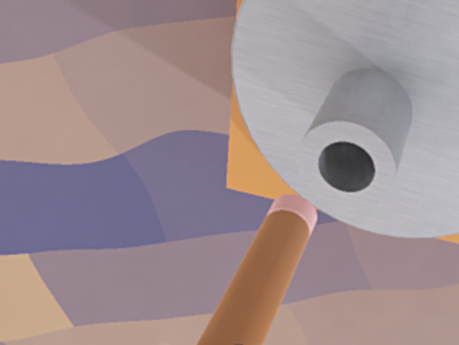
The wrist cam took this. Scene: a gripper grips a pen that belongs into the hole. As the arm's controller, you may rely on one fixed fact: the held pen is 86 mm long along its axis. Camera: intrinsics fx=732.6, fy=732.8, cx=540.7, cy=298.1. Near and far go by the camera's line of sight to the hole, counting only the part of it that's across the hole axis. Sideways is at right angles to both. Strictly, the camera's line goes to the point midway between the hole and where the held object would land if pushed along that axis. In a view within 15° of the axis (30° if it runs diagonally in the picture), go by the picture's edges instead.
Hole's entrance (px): (346, 167)
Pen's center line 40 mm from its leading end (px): (246, 311)
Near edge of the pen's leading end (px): (301, 197)
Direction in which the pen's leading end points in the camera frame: [-0.03, -0.60, 0.80]
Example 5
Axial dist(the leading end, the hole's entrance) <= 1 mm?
No
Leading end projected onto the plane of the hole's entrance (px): (320, 159)
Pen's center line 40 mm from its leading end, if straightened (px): (246, 311)
